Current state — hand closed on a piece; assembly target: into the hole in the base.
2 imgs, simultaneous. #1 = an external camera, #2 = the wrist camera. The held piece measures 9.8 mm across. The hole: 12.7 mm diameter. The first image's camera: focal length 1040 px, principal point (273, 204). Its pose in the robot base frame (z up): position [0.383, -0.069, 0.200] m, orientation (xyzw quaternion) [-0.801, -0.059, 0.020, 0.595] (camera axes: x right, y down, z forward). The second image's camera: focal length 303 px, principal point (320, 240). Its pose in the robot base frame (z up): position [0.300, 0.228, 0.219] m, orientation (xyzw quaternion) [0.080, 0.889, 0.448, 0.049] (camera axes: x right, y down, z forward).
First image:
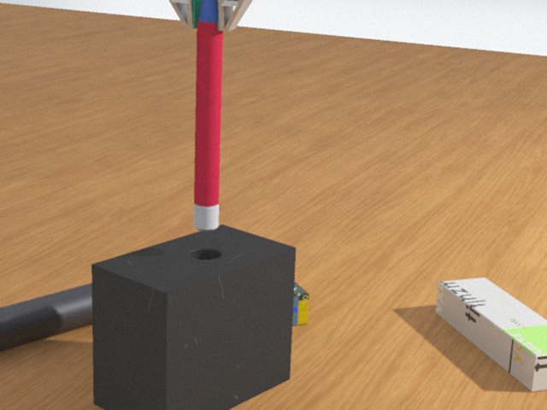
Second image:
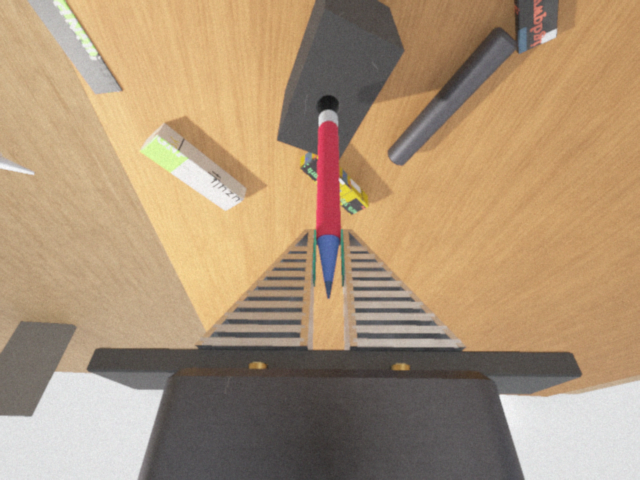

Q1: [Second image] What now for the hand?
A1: It's lined up and straight, so push it straight in.
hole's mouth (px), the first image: (205, 253)
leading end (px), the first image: (205, 228)
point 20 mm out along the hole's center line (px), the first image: (206, 206)
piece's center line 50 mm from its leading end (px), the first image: (208, 103)
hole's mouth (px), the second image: (328, 106)
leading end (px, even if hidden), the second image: (328, 117)
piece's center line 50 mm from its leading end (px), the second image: (328, 182)
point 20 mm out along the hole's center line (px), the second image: (328, 127)
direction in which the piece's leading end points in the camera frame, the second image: [0.02, -0.81, 0.59]
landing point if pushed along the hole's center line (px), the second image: (328, 106)
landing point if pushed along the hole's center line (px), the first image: (205, 253)
